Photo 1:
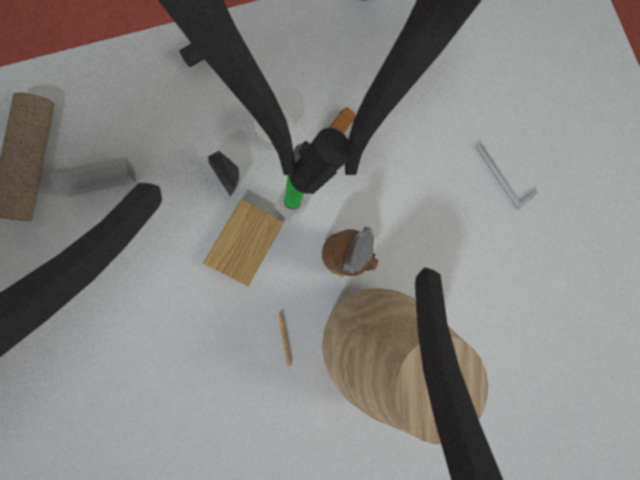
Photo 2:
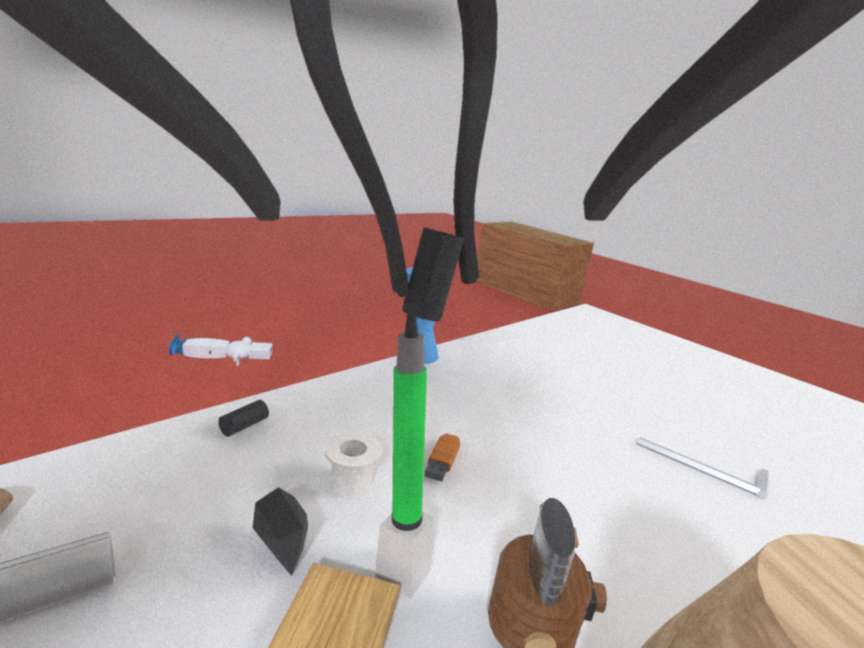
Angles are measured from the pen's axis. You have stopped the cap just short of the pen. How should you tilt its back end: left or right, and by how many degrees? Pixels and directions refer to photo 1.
Left, 14°

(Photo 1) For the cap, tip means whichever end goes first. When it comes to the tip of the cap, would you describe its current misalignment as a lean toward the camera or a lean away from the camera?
Toward

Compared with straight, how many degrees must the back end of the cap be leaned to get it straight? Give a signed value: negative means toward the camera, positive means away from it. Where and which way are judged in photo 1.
-8°

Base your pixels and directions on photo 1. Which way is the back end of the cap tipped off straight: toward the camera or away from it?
The back end is tipped away from the camera.

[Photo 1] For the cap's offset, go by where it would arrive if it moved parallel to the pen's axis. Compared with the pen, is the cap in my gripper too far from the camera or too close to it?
It's too close to the camera.
